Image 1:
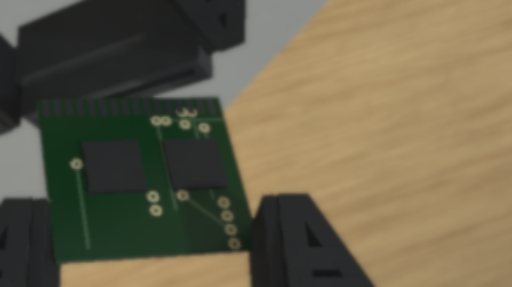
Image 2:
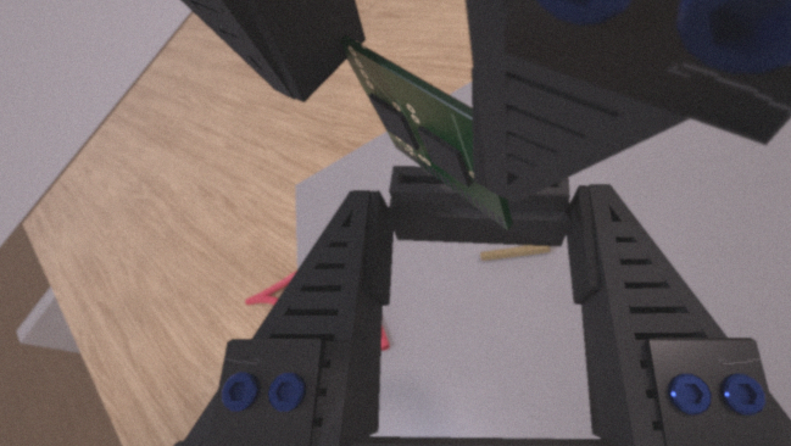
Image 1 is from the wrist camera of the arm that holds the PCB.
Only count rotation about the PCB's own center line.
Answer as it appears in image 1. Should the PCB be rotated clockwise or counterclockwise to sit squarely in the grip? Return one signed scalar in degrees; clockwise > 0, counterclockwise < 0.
-14

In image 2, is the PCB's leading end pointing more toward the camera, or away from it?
Away

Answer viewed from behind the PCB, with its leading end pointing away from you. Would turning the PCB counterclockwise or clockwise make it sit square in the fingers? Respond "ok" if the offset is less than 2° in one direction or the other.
Counterclockwise

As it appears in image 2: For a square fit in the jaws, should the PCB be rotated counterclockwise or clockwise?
Counterclockwise

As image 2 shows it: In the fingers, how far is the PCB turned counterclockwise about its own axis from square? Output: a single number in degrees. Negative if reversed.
-14
